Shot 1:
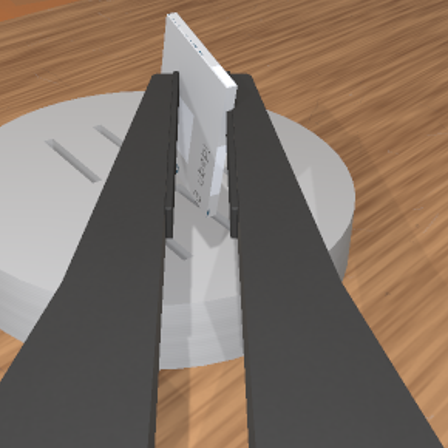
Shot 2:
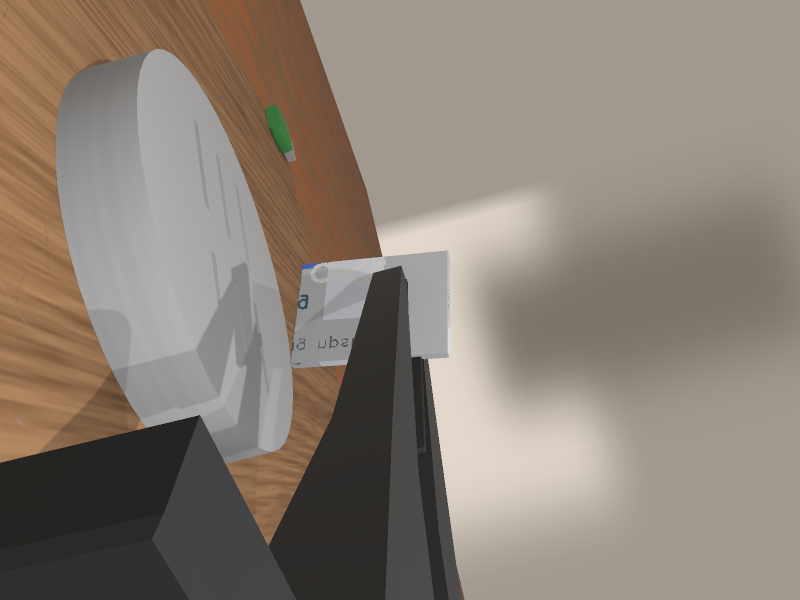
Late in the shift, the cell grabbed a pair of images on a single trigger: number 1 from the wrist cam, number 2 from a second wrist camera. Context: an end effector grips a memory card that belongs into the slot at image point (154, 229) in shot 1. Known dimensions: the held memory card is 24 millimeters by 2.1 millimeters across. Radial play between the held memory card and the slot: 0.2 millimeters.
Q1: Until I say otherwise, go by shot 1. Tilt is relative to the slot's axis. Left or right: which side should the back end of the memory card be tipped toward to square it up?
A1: Left
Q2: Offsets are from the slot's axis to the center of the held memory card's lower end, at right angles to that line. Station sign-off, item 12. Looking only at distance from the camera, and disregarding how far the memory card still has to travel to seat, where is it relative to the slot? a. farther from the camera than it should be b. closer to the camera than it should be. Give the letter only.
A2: b
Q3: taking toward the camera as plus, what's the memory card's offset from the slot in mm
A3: +3.3 mm
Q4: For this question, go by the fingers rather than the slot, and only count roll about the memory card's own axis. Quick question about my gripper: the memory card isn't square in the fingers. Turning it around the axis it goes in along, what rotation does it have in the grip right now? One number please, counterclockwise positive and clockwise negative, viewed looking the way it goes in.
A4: 27°
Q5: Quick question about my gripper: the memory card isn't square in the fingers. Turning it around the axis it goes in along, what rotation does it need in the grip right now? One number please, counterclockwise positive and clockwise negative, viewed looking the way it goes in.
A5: -27°
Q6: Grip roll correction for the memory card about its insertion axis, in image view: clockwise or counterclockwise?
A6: clockwise
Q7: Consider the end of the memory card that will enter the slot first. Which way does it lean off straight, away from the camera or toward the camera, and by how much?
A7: Away from the camera, 13°
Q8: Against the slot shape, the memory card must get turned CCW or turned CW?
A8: CCW
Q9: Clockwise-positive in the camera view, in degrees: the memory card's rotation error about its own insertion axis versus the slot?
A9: 9°
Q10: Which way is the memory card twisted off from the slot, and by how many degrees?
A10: Clockwise, 9°
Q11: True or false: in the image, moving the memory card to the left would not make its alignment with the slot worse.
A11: True
